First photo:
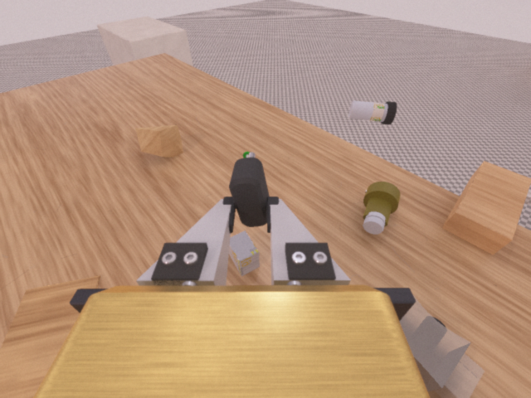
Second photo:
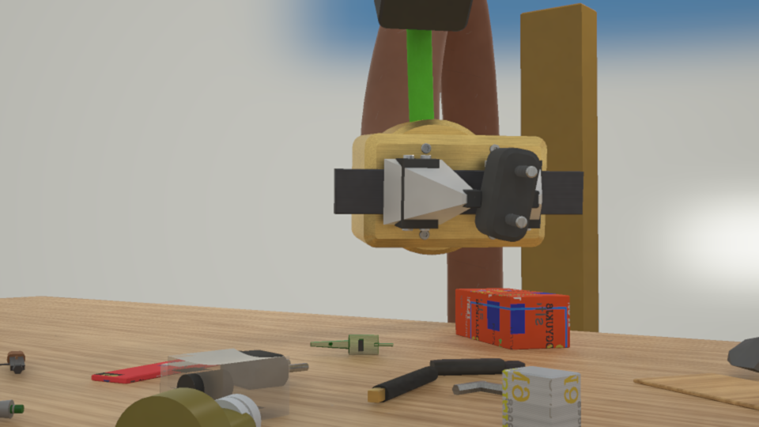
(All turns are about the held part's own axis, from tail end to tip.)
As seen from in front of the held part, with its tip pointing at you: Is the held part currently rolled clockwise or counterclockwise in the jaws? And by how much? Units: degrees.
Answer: 10° clockwise

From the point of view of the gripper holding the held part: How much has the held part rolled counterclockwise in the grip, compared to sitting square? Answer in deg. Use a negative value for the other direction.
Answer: 10

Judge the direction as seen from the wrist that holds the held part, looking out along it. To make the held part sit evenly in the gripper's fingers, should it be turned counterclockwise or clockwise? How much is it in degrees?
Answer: 10° clockwise

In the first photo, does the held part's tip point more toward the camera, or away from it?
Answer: Away

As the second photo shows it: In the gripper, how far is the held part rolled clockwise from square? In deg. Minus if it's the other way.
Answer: 10
